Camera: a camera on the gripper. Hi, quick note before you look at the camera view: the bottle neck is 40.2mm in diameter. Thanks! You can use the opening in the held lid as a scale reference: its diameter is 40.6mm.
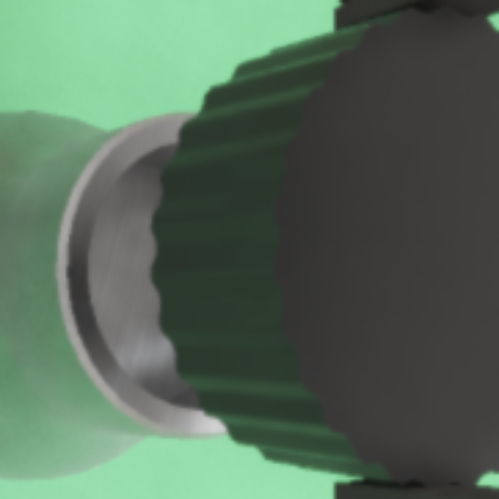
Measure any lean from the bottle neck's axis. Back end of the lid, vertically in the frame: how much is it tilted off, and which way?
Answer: 2.6°, down
